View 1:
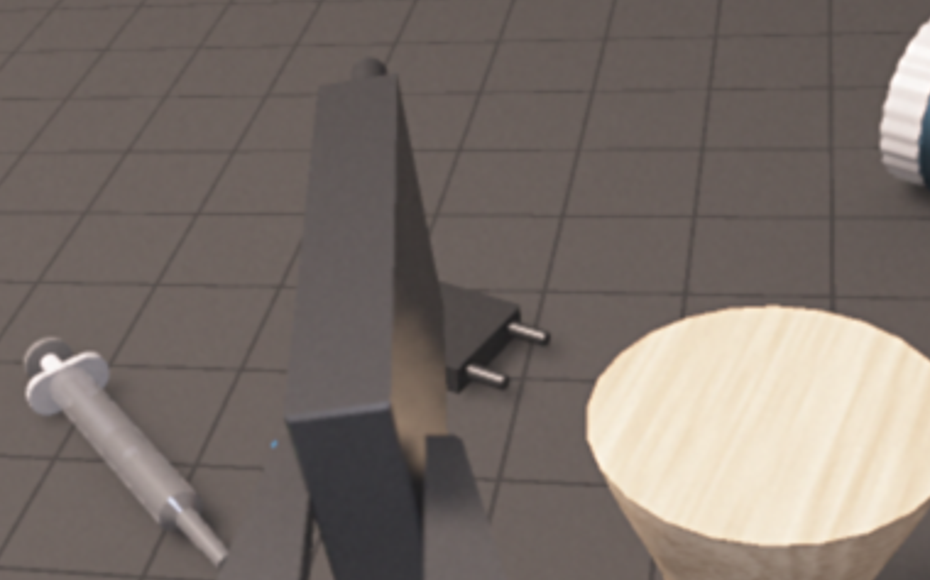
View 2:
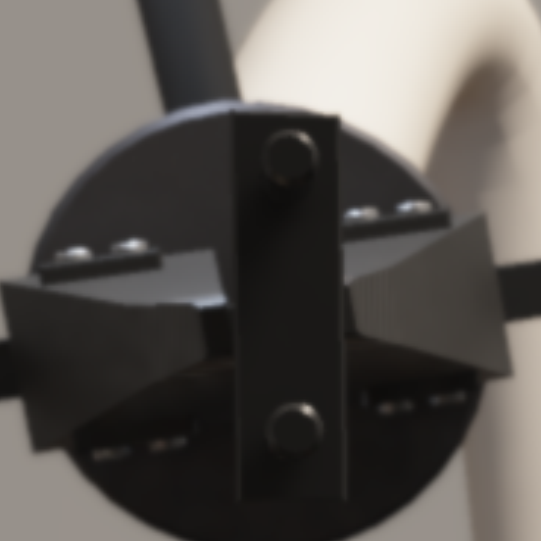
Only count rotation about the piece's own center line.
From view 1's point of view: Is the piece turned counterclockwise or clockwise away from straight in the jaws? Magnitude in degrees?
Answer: 10° counterclockwise

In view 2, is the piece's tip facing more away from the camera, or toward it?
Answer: Toward
